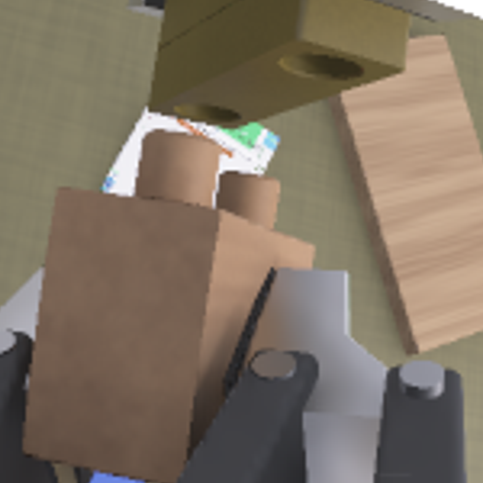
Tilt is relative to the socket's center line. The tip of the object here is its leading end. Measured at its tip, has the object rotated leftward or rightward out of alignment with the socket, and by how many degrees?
Rightward, 3°
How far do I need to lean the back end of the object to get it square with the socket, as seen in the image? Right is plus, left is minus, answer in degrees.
3°
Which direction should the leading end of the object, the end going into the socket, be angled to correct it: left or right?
left
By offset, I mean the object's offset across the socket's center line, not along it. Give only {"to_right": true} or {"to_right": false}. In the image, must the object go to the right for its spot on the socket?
{"to_right": true}
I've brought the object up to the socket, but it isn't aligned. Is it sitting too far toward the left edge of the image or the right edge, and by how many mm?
The left edge, 4 mm
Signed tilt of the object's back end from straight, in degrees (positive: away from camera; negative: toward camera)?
+4°
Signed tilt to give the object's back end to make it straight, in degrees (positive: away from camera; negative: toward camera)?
-4°
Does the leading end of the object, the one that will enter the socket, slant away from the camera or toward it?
toward
